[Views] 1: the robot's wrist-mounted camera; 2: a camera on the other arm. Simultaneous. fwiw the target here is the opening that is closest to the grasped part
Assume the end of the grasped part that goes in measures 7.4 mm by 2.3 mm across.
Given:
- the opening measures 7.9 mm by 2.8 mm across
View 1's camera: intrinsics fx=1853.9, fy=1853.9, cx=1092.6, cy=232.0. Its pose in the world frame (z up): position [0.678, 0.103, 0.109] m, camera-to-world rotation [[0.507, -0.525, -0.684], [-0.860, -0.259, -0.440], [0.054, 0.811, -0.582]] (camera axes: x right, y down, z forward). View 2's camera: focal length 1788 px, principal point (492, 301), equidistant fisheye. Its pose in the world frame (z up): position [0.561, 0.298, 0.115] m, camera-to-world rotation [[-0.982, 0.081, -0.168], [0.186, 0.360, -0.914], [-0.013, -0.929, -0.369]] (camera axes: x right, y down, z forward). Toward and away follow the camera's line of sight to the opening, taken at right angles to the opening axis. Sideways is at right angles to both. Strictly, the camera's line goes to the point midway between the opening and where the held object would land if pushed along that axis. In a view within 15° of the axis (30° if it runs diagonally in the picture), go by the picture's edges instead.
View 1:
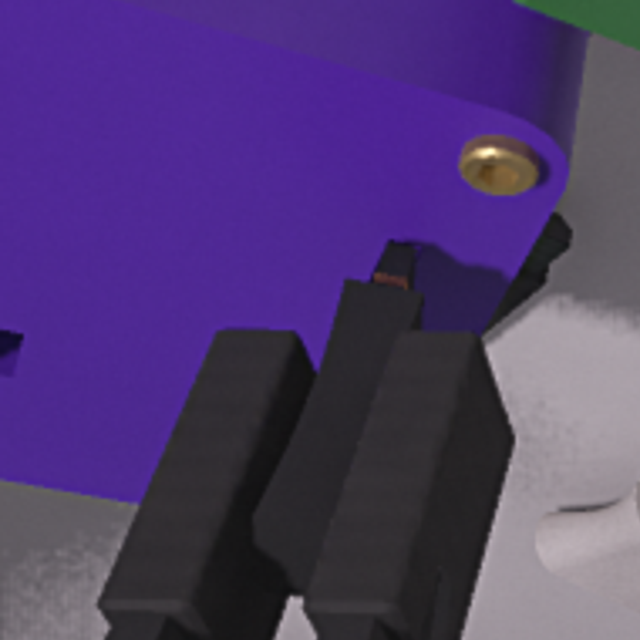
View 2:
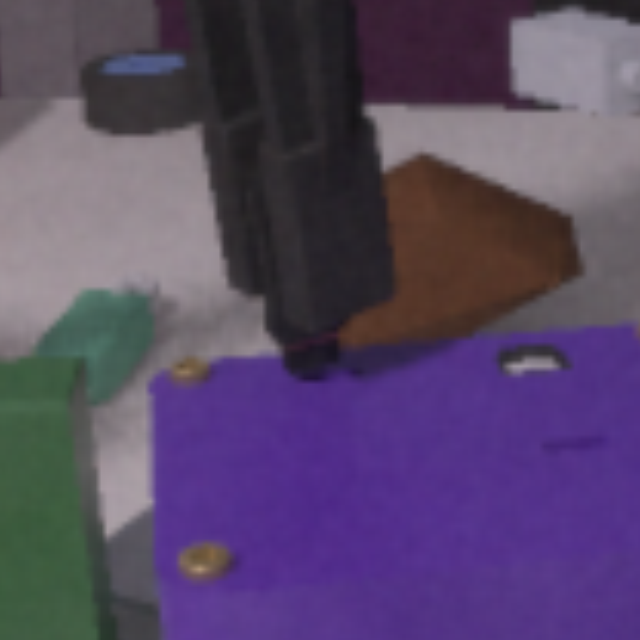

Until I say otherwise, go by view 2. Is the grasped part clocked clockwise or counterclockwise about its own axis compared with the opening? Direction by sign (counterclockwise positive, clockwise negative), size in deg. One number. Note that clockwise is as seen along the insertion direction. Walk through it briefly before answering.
Across its tip, its midline runs from (285, 372) to (339, 356)
Matched to the opening, that would run from (284, 369) to (340, 359)
So it's rolled about 13° counterclockwise
So: +13
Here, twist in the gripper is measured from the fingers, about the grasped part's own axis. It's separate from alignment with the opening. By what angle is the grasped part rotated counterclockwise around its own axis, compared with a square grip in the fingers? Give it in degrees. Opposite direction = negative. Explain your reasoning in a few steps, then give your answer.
Across its tip, its midline runs from (285, 372) to (339, 356)
Square in the fingers, that would run from (289, 375) to (335, 353)
So it's rolled about 16° clockwise
So: -16
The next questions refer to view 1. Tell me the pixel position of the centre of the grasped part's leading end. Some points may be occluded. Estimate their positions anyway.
(401, 273)
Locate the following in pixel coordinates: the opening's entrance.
(394, 268)
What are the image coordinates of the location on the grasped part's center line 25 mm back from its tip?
(309, 531)
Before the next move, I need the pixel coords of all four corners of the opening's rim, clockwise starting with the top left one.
(388, 238), (424, 247), (399, 296), (364, 288)
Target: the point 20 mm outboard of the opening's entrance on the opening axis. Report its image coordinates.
(350, 486)
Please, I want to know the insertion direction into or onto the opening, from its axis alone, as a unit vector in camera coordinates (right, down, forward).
[-0.05, -0.81, 0.58]
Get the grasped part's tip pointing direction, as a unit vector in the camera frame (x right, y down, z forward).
[0.00, -0.72, 0.70]
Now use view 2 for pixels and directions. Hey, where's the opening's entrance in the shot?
(329, 376)
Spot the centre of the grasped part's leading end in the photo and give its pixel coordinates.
(312, 364)
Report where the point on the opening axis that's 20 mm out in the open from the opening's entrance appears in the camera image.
(322, 231)
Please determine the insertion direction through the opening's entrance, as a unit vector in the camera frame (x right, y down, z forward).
[0.01, 0.93, 0.37]
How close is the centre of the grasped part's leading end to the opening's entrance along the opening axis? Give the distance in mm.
1.7 mm
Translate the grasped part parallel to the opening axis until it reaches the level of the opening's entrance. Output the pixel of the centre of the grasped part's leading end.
(313, 376)
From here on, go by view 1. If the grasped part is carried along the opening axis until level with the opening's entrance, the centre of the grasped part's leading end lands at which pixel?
(404, 256)
